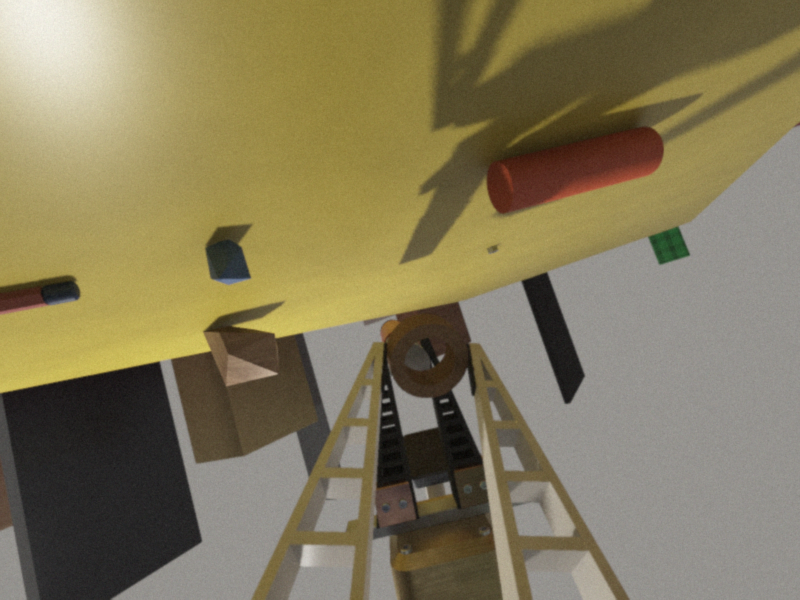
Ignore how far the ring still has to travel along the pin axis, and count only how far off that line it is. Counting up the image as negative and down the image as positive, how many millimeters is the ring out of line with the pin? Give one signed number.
-9.0 mm

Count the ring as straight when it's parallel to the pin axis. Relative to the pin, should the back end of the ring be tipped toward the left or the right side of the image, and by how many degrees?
Toward the left side, 5 degrees

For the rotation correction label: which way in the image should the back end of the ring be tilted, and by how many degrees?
Left, 5°

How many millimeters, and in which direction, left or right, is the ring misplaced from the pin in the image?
4.2 mm, right

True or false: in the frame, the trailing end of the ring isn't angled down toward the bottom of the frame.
False
